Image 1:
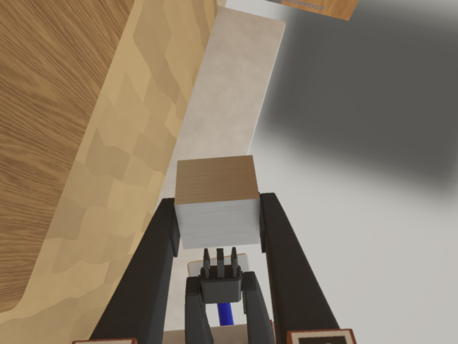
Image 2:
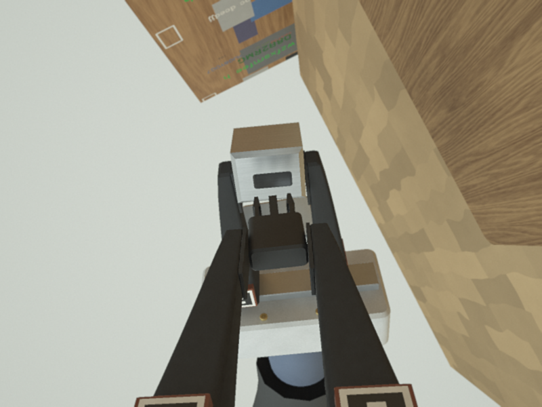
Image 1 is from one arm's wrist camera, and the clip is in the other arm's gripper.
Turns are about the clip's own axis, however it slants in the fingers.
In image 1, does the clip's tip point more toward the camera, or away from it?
toward
